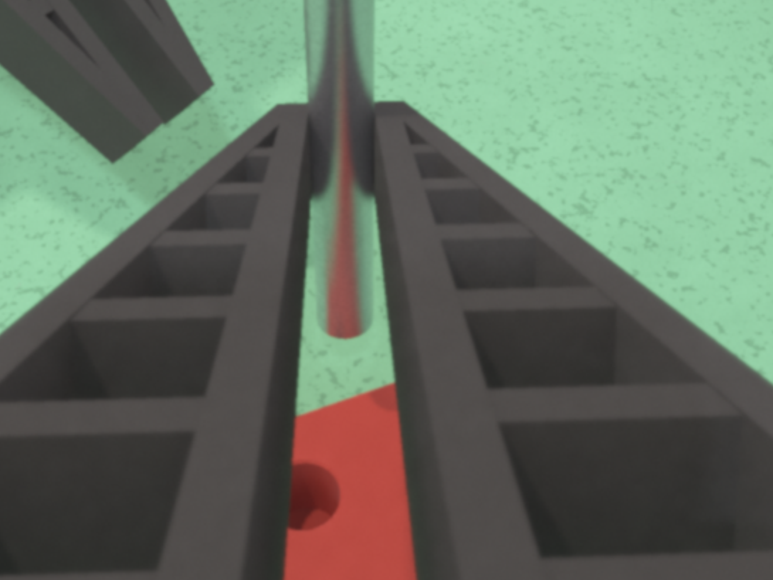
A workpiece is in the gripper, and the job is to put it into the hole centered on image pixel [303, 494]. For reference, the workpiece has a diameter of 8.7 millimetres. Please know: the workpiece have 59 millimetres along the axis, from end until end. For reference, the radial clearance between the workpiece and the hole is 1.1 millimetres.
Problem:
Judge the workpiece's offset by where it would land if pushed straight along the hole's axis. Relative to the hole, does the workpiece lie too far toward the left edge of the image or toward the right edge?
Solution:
It lies too far toward the right edge.
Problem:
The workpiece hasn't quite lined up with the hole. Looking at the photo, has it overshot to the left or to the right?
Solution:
It has overshot to the right.
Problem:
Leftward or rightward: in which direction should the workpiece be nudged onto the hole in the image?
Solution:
Leftward
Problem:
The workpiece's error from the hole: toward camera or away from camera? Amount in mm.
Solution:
Away from camera, 16.6 mm.
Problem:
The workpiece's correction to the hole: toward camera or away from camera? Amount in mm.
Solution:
Toward camera, 16.6 mm.
